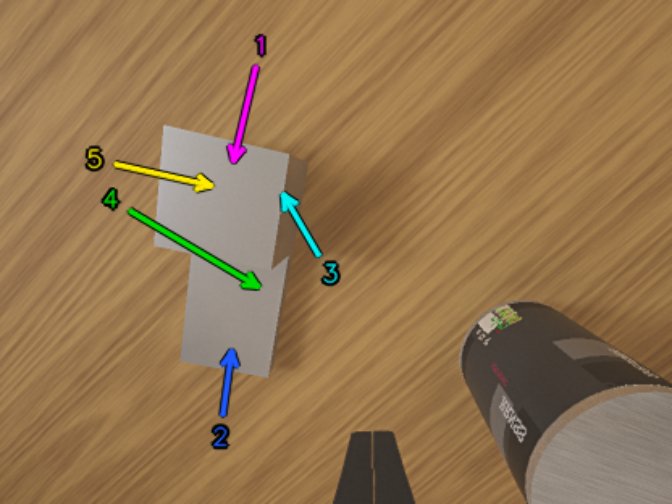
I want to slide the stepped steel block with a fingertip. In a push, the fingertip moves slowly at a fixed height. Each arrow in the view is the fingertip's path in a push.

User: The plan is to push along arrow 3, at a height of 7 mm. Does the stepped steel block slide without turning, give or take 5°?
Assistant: No
